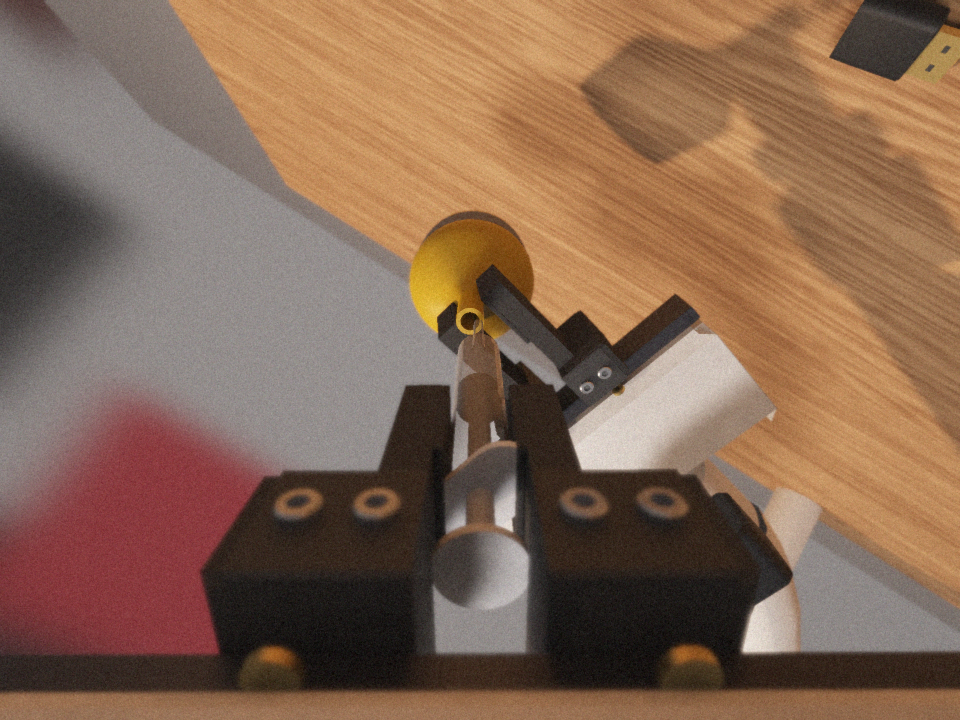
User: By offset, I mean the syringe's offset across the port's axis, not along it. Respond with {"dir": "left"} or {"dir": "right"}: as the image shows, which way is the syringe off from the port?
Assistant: {"dir": "right"}
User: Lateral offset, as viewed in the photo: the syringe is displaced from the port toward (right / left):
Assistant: Right
